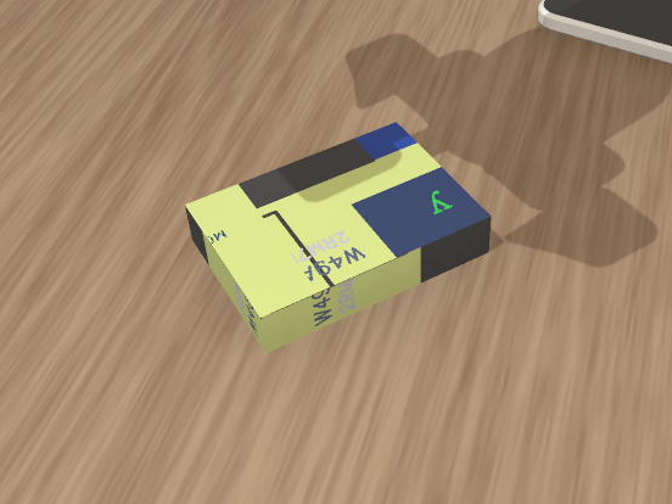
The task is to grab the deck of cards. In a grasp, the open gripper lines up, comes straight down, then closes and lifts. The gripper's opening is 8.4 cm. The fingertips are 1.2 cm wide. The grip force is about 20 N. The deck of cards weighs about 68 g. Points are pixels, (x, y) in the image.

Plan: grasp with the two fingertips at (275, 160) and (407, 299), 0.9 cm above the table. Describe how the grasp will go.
It's held firmly, and lifts cleanly.
